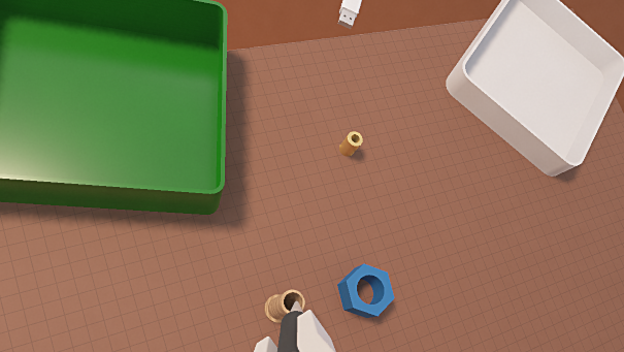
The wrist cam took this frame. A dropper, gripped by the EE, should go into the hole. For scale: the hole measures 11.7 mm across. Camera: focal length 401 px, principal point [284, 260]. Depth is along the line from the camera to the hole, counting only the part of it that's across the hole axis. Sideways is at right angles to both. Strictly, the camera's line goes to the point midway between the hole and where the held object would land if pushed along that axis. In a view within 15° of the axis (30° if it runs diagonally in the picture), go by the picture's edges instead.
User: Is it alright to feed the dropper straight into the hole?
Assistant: No. Swing the dropper's tail end 15.4° up in the image and 24.6° away from the camera, pivoting on its leading end. Shift the dropper 1.3 mm up in the image and 1.1 mm towards the camera. Then guide it straight in.
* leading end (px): [296, 303]
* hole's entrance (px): [293, 302]
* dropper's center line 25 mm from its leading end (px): [296, 317]
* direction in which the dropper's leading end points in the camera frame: [0.04, -0.19, 0.98]
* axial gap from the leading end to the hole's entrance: 2.0 mm
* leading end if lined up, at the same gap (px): [294, 301]
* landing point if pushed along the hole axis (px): [295, 303]
